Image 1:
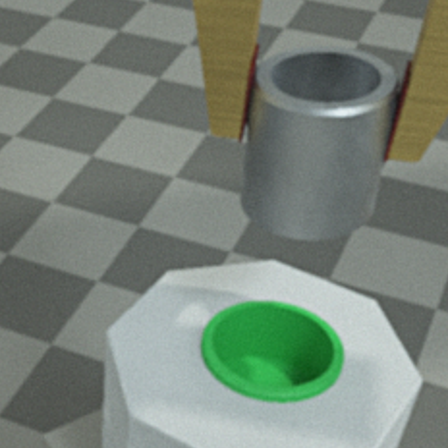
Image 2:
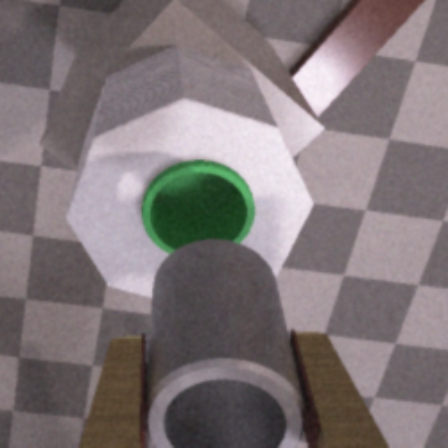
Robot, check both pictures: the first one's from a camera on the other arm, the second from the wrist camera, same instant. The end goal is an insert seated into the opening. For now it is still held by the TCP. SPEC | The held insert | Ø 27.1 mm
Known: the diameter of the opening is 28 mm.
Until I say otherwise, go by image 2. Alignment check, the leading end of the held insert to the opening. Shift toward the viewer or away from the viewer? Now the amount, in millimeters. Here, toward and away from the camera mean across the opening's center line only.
Away, 7.1 mm
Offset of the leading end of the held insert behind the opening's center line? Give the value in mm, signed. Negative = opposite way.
-7.1
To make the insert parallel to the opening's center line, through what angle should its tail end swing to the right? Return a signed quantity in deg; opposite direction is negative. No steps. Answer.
+3
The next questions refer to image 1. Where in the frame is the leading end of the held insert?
[306, 201]
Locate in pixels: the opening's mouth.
[272, 344]
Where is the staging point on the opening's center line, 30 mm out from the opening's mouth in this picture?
[295, 239]
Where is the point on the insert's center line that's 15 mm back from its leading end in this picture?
[315, 137]
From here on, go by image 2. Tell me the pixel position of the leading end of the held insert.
[214, 290]
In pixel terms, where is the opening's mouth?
[198, 214]
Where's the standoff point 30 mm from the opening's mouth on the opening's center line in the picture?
[209, 300]
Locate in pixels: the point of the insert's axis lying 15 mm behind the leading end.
[219, 353]
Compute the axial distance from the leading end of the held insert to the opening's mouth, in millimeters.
34.6 mm
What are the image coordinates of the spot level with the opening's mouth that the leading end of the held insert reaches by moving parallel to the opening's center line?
[200, 192]
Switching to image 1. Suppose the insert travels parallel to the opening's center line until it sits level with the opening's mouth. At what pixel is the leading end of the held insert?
[279, 324]
